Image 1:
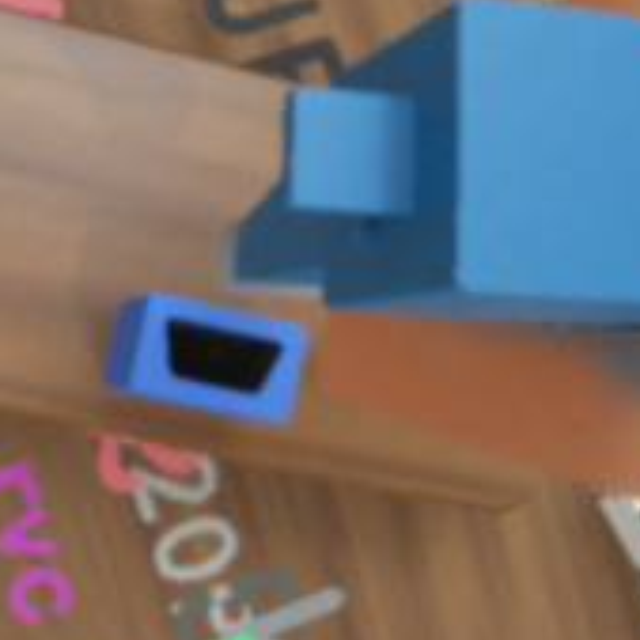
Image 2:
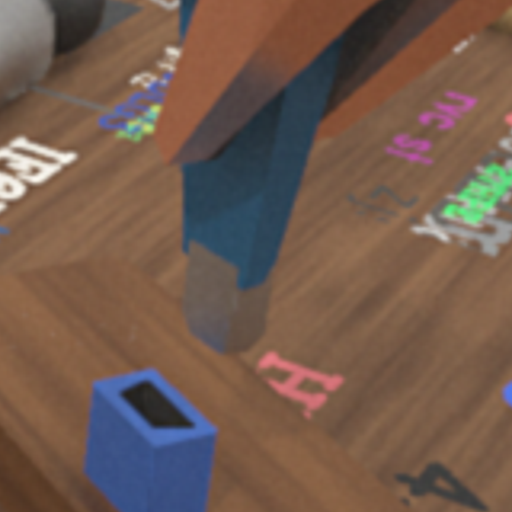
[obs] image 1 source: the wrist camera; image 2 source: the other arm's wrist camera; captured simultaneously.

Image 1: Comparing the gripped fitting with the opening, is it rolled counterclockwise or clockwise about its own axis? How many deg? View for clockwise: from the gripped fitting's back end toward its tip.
8.8 degrees counterclockwise

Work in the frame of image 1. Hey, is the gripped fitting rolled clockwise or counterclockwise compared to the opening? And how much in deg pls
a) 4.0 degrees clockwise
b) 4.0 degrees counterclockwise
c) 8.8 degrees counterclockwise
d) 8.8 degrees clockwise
c

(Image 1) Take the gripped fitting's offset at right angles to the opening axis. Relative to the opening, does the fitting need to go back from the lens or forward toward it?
Forward toward the lens, 3 mm.

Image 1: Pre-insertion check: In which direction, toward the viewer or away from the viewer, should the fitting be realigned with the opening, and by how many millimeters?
Toward the viewer, 3 mm

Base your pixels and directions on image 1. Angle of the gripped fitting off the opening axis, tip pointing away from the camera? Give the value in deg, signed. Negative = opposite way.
0.0
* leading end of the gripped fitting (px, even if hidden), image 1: [262, 266]
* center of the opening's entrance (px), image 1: [220, 357]
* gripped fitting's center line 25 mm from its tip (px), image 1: [351, 244]
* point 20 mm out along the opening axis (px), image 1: [278, 356]
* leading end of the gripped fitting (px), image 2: [216, 339]
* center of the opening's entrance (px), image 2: [154, 406]
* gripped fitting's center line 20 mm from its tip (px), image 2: [233, 216]
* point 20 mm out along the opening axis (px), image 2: [168, 286]
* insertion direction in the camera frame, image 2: [-0.05, 0.88, 0.48]
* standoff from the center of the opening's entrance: 9 mm
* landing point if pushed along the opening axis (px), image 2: [208, 393]
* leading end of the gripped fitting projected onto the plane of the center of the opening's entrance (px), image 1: [237, 272]
